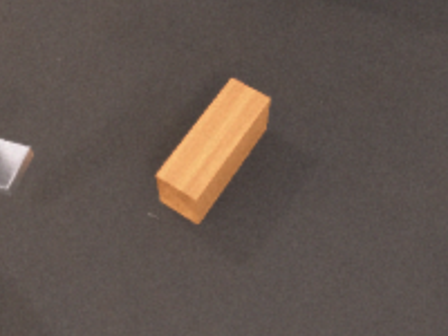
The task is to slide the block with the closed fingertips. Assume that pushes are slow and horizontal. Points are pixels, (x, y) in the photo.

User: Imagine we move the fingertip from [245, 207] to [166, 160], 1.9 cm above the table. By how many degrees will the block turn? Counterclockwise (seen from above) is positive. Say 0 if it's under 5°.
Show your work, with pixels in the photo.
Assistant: In the photo, it goes mostly left.
The center of mass is at [215, 150].
The push's line passes below the center of mass.
Pushing left, below the center of mass, turns it clockwise.
Answer: -48
